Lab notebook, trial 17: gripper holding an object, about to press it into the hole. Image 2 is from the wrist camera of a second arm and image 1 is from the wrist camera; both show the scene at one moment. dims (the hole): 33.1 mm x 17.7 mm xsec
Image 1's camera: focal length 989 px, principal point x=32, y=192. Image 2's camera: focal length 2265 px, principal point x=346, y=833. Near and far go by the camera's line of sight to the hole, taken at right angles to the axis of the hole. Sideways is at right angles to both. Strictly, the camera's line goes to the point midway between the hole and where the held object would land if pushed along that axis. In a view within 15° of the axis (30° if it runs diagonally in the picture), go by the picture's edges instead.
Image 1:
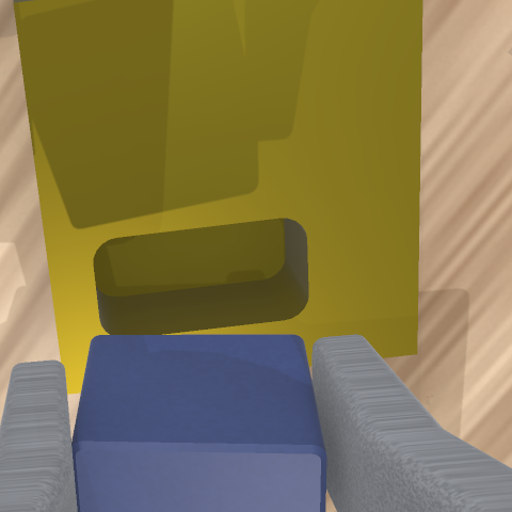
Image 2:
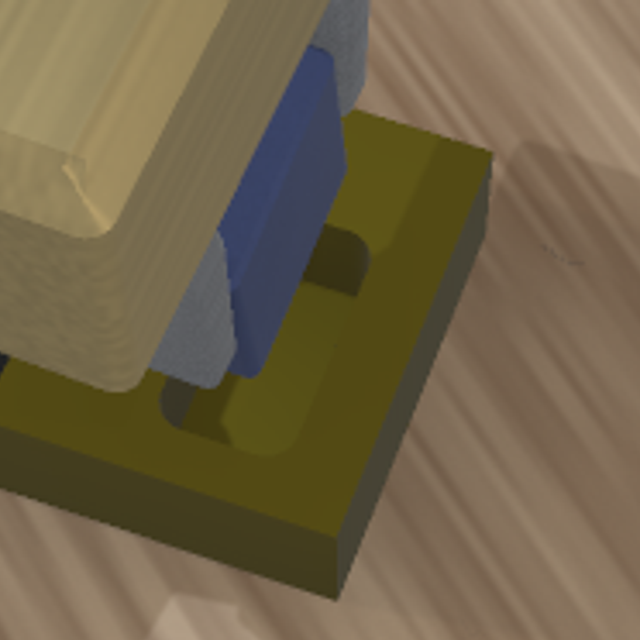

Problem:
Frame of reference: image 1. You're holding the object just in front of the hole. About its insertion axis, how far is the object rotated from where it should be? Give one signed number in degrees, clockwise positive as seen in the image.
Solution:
+2°
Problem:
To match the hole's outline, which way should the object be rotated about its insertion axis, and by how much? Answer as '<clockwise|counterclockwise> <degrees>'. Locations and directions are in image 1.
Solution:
counterclockwise 2
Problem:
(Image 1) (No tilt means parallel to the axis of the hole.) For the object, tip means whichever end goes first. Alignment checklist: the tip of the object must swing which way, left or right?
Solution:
left
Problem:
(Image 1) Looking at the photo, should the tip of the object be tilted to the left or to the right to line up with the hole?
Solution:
To the left.
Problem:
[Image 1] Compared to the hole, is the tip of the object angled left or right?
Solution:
Right.
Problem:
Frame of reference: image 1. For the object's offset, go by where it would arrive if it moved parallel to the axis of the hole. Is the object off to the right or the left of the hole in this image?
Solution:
The left
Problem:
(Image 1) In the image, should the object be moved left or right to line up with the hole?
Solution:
Right
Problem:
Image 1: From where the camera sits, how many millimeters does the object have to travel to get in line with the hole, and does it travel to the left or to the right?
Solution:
5.2 mm, to the right
